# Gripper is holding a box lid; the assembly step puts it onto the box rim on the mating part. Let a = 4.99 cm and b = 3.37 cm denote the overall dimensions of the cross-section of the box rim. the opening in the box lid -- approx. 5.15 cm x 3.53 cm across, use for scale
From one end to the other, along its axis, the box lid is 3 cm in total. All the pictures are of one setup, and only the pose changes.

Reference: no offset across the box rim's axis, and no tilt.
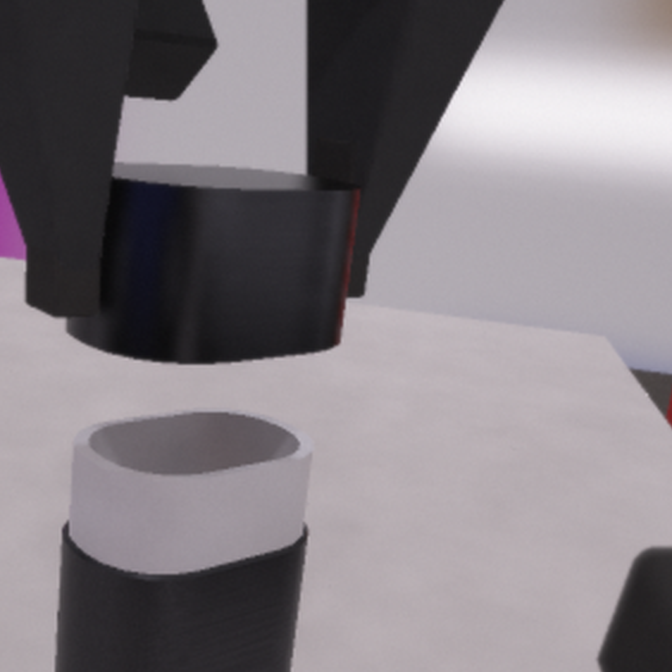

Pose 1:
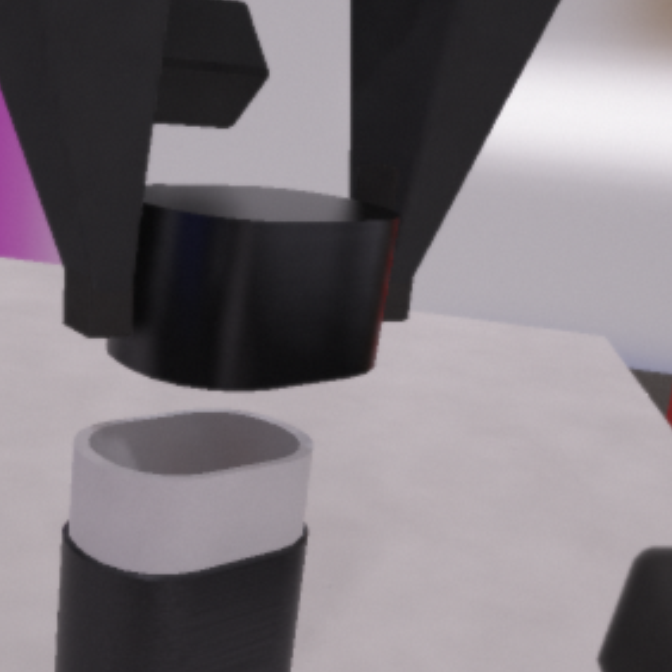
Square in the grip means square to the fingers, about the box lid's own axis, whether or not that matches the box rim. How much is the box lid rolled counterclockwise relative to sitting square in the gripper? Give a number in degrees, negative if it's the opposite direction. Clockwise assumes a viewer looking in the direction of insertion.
7

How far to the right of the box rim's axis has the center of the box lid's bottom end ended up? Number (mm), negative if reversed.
7.5

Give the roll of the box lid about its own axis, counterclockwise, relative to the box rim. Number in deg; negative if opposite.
1

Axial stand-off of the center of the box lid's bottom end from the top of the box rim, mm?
18.2 mm

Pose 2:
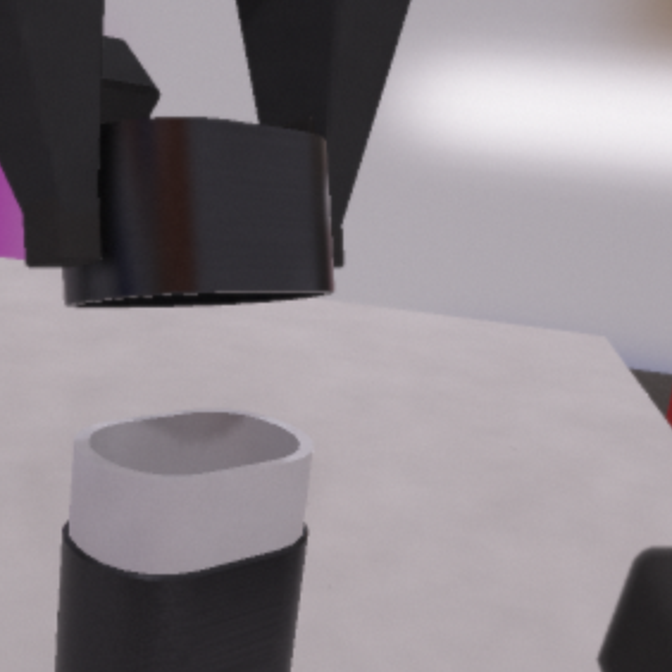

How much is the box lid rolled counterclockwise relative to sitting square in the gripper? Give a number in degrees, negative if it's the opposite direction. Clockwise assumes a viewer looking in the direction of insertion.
0

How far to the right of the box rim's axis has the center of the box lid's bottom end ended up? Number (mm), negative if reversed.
-1.2

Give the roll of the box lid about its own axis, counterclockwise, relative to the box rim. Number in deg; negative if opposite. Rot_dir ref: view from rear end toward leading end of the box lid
5

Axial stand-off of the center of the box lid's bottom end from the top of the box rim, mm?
27.9 mm

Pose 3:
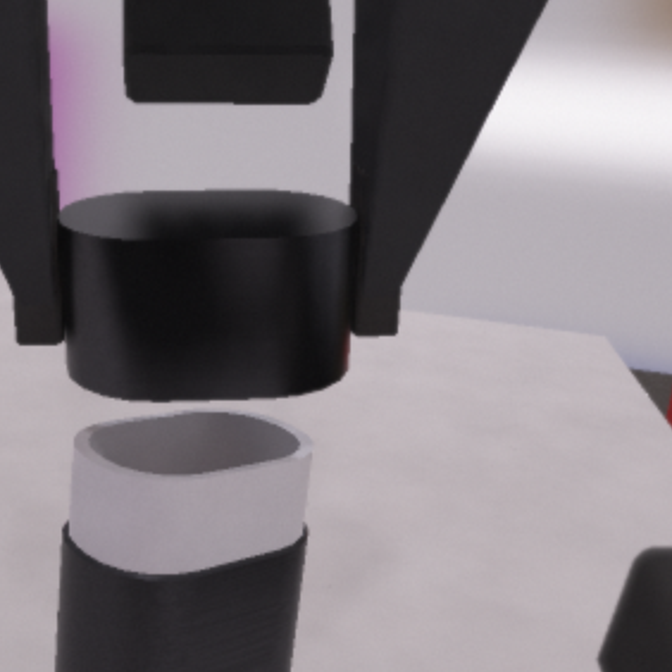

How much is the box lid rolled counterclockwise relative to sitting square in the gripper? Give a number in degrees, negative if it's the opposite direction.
0

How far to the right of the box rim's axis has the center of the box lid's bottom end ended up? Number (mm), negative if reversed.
0.7

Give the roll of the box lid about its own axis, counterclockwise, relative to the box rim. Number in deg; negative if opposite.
-32

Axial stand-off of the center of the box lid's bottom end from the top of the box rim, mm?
15.8 mm

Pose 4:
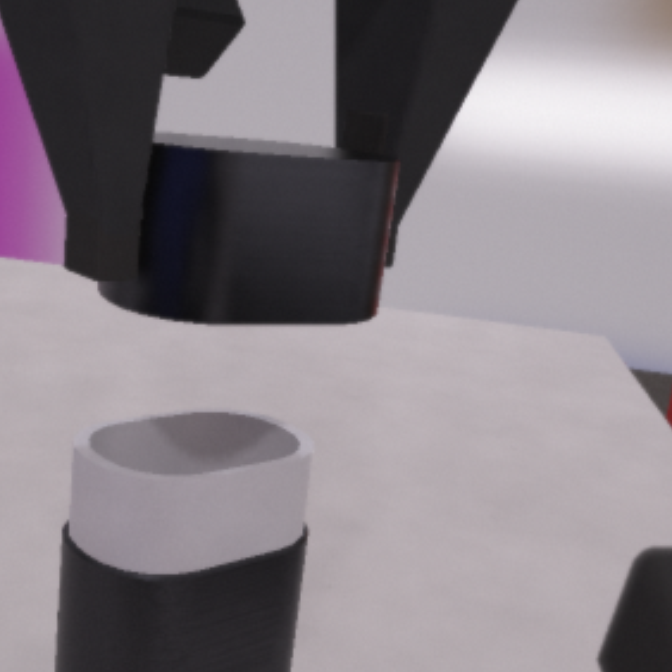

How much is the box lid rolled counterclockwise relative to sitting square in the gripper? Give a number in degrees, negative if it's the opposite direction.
-14

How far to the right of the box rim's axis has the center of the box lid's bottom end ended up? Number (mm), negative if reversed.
5.7

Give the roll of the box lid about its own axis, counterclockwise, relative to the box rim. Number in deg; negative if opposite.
-14

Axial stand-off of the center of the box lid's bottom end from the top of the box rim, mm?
28.1 mm
